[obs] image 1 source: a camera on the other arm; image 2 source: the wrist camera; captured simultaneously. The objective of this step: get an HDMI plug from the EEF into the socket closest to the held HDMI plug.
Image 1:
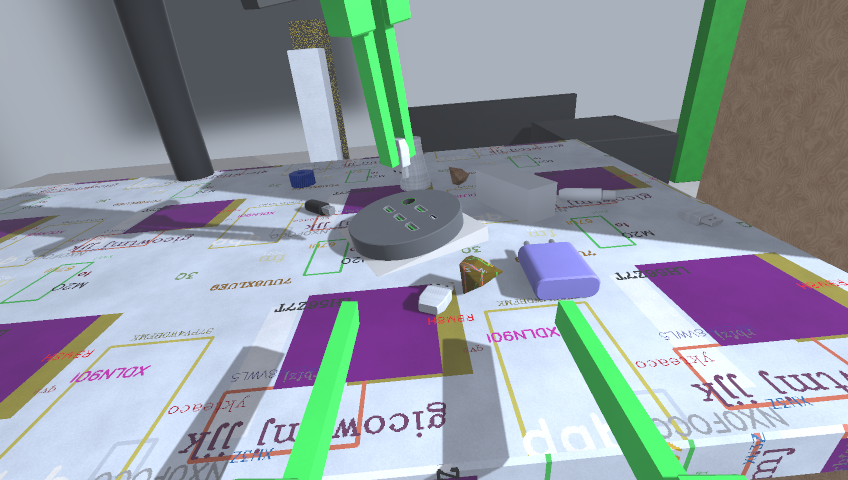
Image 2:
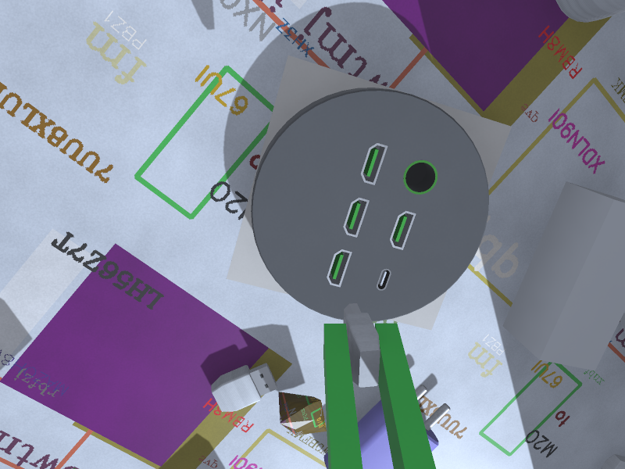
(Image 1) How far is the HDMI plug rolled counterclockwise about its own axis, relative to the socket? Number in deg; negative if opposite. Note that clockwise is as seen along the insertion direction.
17

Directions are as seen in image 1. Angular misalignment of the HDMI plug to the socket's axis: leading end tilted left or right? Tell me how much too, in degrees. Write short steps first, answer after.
Leading end at [400, 176]
20 mm back along its center line: [397, 149]
If it were straight, that would be at [394, 150]
The difference has a component of 3.0 px right
At about 1.41 px/mm, that's 3.0 / 1.41 = 2.1 mm
Its rear end leans asin(2.1 / 20) = 6° that way, so its leading end points left
So: 6° left

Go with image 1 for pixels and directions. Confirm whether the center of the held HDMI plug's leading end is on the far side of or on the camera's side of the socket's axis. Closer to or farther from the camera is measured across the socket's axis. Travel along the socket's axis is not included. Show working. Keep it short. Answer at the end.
Image 1: leading end at [400, 176], socket at [411, 226]
Image 2: leading end at [349, 321], socket at [338, 267]
Let g be the gap along the axis, d the offset away from image 1's camera, and s the offset to the right in image 1
s ≈ 1.0 mm
In image 1 it looks 37.7 mm out along the axis: 0.89 g + 0.46 d = 37.7
In image 2 it looks -2.0 mm across the axis (right is positive): 0.82 d + 0.57 s = -2.0
Solving: g = 44.0 mm, d = -3.1 mm
So: Camera's side

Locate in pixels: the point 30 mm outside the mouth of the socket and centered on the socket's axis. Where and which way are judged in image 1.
[403, 192]

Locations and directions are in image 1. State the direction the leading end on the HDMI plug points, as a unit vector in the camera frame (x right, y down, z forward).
[0.09, 0.86, 0.50]

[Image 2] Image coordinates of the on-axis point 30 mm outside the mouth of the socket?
[347, 296]

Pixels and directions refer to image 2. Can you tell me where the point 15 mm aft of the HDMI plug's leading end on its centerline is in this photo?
[359, 344]

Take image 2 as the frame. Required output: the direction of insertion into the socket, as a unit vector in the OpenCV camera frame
[-0.07, -0.29, 0.95]

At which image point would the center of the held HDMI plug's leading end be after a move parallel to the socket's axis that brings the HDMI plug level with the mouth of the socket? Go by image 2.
[335, 274]

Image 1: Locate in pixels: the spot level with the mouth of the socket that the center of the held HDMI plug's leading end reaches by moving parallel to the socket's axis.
[413, 228]

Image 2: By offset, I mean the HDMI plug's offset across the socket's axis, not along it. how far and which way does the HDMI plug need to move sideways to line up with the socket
2.0 mm right

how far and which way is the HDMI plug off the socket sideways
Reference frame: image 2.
2.0 mm left
